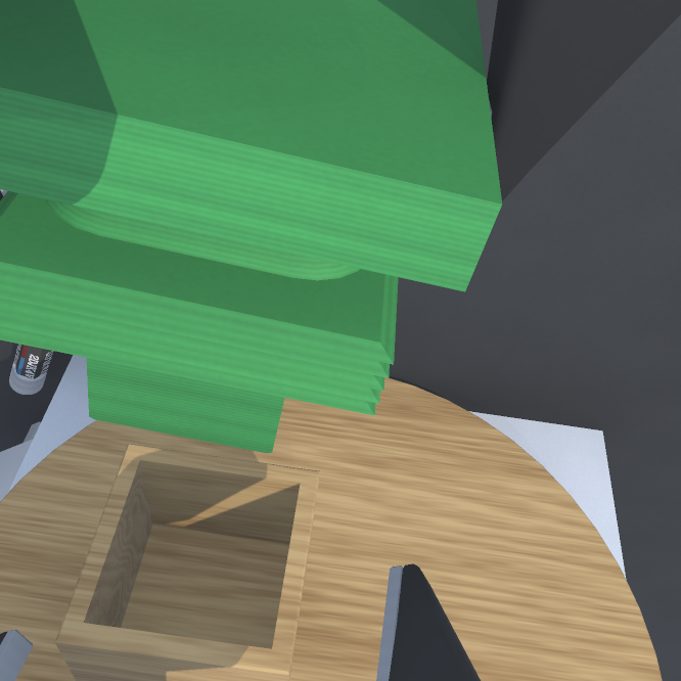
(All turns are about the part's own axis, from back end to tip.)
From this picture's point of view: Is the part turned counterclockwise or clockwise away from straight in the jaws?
Clockwise

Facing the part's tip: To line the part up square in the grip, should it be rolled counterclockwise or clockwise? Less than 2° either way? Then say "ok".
Clockwise
